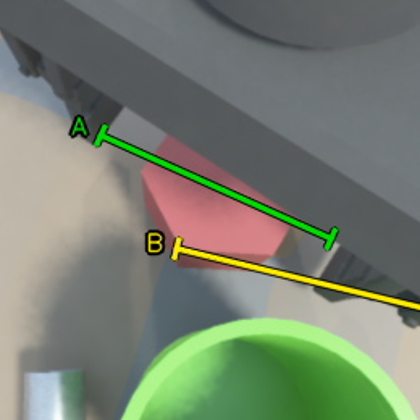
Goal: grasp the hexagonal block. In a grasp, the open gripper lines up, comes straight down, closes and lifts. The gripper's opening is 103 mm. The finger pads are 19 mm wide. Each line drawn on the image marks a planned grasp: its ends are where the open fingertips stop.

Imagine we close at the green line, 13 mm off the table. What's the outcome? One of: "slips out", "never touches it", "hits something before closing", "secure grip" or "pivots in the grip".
secure grip
